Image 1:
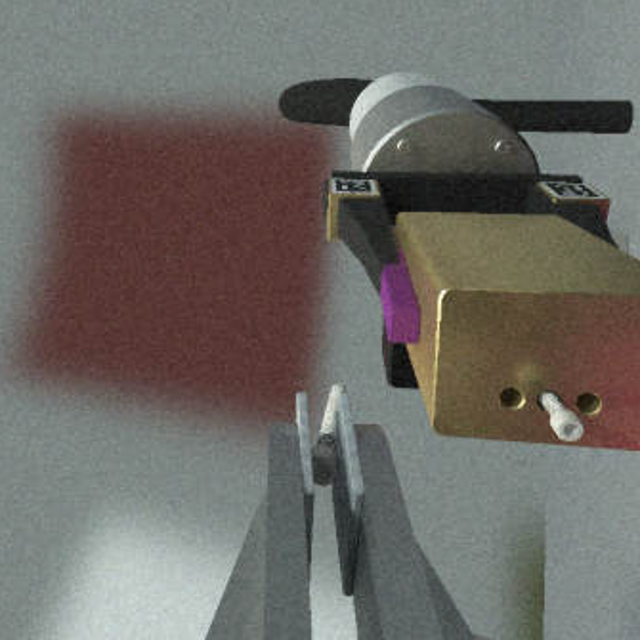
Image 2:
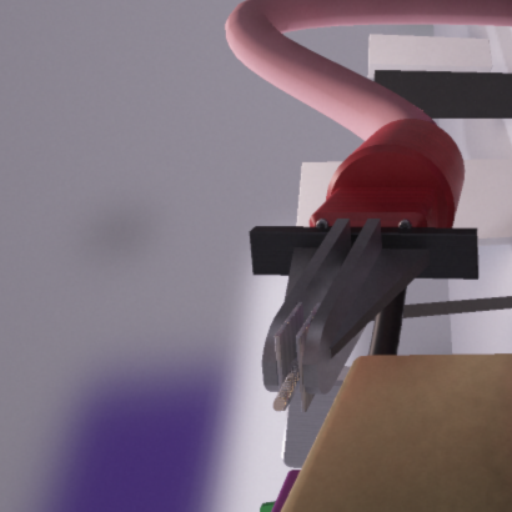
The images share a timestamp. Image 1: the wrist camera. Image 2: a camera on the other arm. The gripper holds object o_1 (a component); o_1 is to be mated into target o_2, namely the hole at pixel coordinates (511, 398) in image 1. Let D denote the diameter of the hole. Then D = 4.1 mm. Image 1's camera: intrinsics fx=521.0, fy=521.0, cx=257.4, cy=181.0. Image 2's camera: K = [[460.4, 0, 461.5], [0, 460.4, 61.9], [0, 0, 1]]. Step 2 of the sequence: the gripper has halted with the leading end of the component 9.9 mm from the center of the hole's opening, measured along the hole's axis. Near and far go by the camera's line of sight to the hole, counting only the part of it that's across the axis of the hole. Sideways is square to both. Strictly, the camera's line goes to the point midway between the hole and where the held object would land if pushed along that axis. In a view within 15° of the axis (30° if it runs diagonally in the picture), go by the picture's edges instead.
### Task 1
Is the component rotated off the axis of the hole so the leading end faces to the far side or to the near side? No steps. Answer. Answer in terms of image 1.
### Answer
far side

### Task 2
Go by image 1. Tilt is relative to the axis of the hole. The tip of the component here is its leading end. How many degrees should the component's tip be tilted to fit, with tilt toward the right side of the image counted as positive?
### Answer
-6°

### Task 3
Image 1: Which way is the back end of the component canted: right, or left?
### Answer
It's canted left.

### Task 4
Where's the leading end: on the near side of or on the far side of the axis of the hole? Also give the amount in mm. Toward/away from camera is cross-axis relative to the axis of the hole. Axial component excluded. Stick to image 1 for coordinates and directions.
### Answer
near side, 16 mm

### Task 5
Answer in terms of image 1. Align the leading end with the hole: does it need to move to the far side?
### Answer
yes

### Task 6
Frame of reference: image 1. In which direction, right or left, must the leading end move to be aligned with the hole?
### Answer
right
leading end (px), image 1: (339, 391)
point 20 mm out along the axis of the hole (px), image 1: (557, 474)
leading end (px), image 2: (279, 404)
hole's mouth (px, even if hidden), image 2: (419, 402)
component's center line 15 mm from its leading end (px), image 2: (293, 377)
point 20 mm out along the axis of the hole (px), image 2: (426, 357)
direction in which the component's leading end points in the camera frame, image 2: [0.13, -0.24, -0.96]
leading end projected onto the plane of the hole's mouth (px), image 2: (260, 432)
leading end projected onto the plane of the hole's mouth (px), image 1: (337, 363)
